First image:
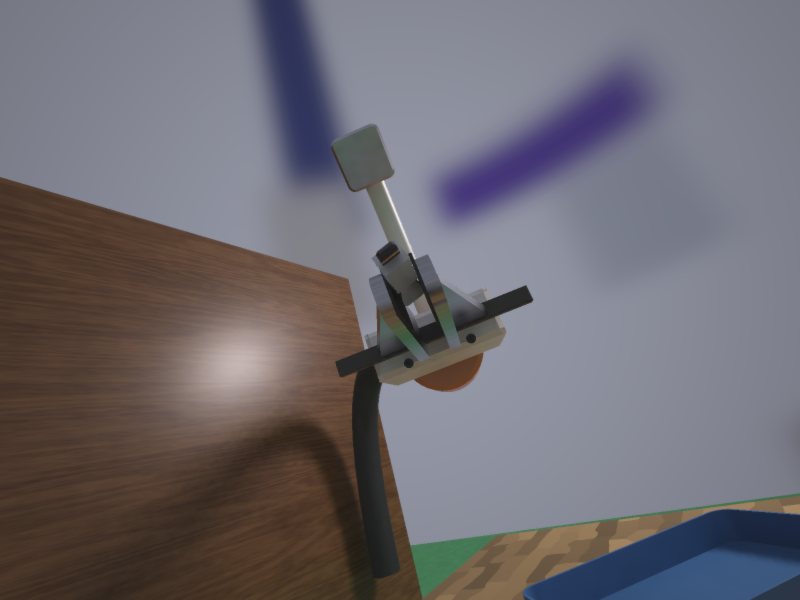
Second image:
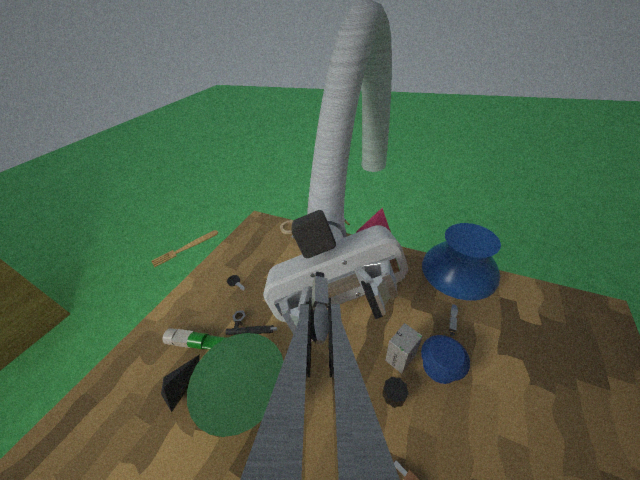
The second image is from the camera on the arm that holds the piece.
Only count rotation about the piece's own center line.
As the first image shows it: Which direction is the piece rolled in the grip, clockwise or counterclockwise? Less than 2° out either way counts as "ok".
Counterclockwise
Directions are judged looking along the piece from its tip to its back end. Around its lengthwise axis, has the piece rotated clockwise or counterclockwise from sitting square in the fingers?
Counterclockwise
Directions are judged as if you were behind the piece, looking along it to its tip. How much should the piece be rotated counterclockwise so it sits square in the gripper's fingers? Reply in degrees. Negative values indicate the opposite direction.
17
